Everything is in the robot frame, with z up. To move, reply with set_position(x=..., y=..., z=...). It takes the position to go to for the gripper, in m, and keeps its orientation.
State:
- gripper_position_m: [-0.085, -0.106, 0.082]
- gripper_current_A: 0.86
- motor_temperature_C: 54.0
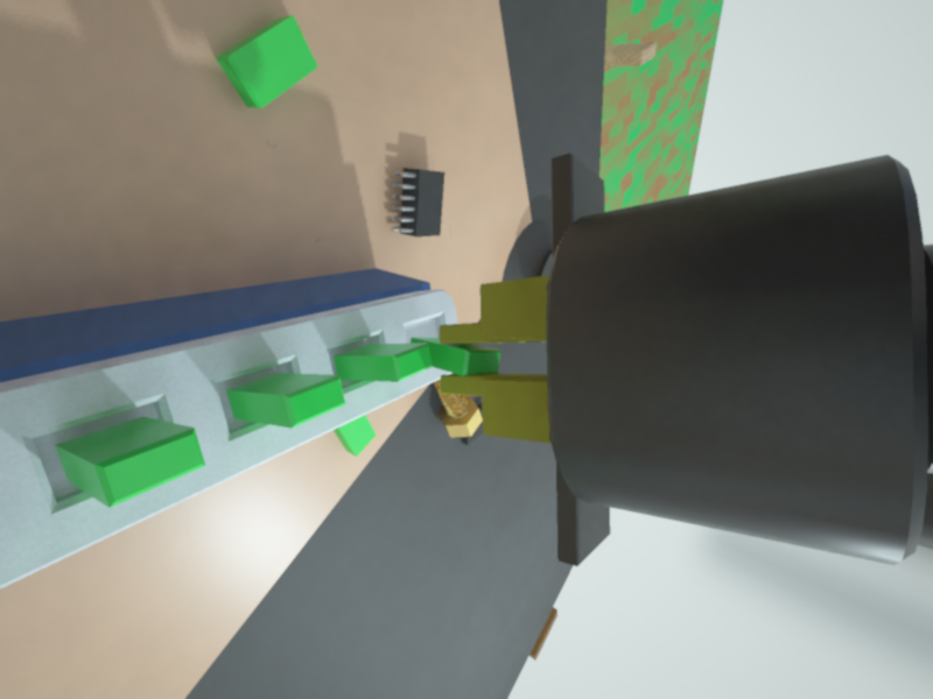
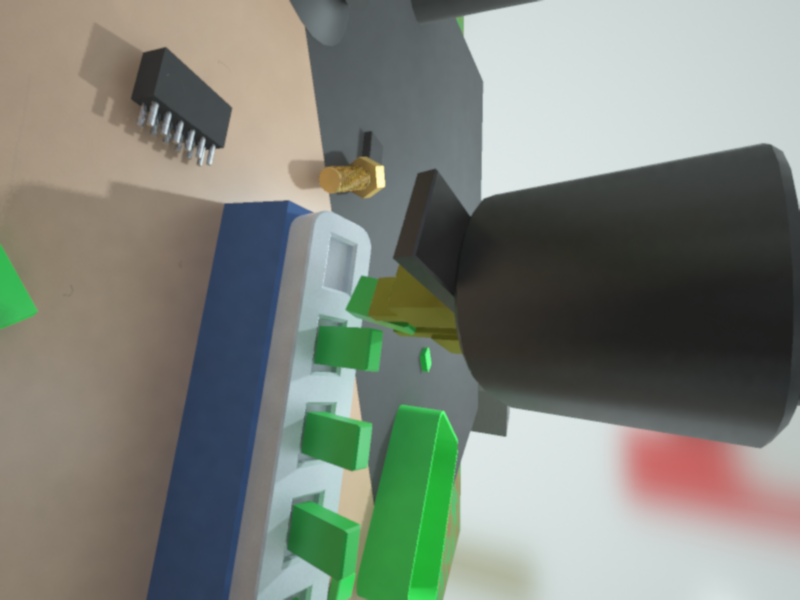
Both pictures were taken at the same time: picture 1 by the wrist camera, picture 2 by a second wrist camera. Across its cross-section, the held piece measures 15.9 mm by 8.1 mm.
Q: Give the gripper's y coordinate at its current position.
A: -0.106 m
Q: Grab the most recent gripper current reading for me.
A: 0.86 A
